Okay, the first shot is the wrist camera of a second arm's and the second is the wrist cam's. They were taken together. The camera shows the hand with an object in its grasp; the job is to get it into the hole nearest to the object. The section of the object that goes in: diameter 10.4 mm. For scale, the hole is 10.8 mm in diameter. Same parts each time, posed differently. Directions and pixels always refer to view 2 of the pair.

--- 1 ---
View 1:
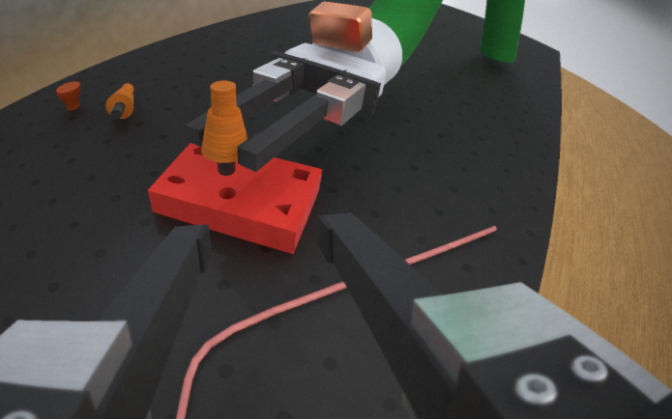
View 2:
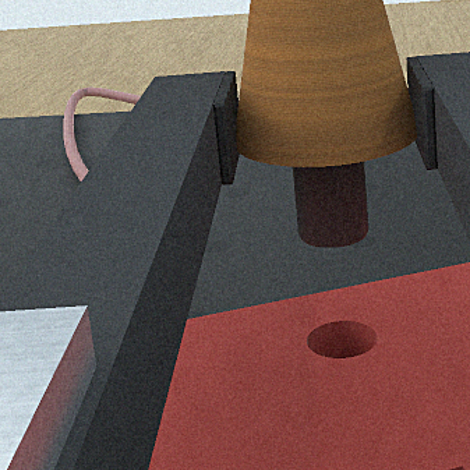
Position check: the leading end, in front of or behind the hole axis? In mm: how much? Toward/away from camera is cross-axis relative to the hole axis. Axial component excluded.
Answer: 0 mm

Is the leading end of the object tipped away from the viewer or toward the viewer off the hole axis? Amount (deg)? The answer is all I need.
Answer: 0°
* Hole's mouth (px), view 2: [341, 338]
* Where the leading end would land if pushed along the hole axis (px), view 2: [341, 338]
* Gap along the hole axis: 17 mm

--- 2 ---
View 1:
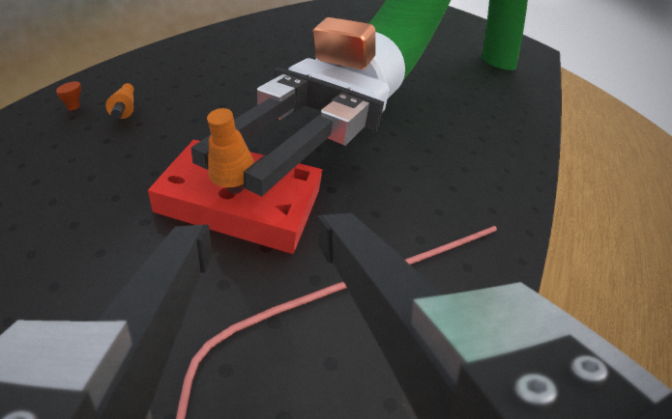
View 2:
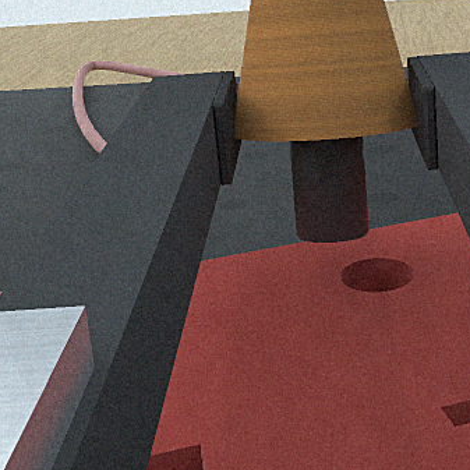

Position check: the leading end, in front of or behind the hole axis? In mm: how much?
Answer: In front, 1 mm

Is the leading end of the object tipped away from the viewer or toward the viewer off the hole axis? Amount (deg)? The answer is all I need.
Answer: Toward, 11°
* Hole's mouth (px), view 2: [376, 274]
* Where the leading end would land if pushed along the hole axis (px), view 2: [336, 280]
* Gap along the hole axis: 7 mm

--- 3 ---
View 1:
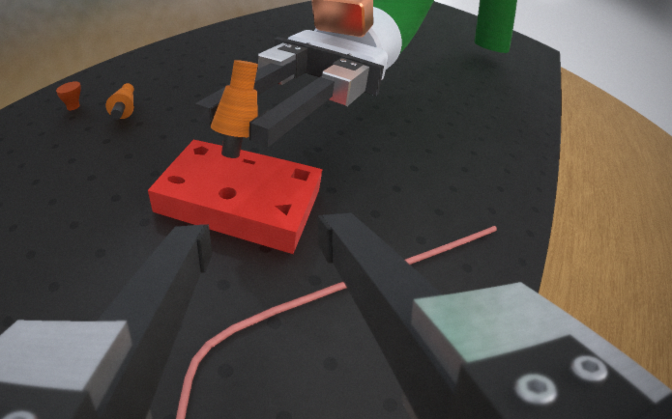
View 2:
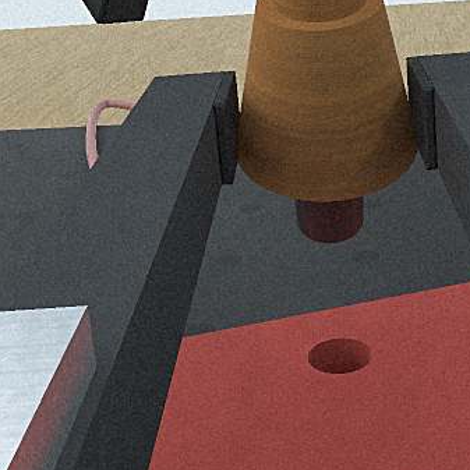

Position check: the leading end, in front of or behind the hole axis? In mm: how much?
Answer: In front, 4 mm

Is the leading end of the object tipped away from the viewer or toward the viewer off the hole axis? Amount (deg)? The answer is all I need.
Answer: Away, 18°
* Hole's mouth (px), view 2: [339, 355]
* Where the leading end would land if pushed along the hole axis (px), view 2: [341, 369]
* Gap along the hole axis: 26 mm

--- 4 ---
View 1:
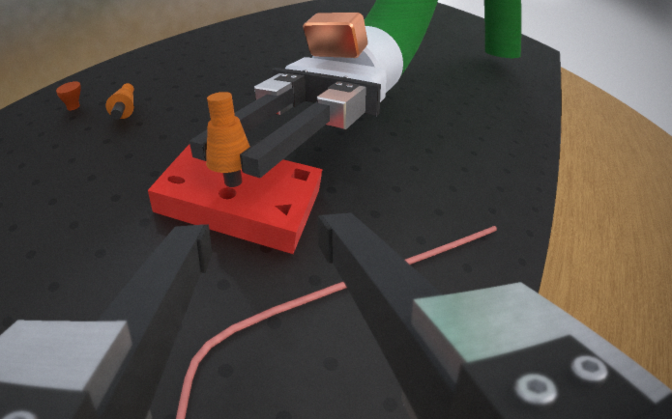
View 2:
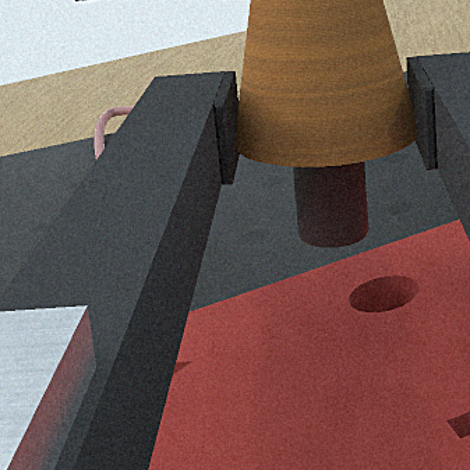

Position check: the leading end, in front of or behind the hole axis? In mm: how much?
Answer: 0 mm

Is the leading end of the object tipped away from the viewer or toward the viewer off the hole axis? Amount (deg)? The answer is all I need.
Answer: Away, 1°
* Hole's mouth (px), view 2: [383, 293]
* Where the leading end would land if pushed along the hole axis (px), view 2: [350, 300]
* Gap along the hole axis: 11 mm

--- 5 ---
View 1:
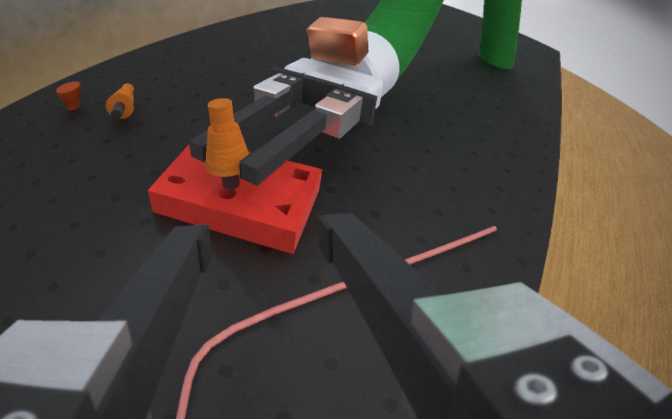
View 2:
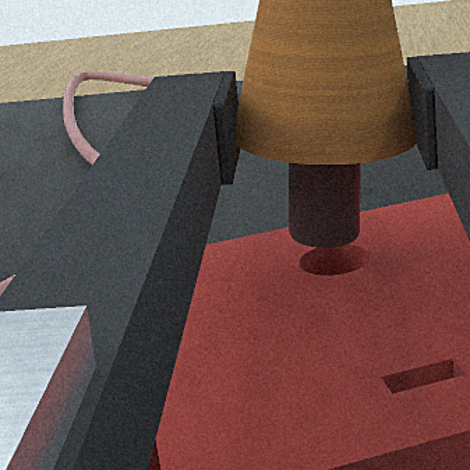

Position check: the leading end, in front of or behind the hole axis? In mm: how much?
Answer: In front, 3 mm

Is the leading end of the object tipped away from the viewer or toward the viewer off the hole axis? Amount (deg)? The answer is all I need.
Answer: 0°
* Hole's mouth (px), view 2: [334, 259]
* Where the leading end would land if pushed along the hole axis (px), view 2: [328, 267]
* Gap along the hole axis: 5 mm
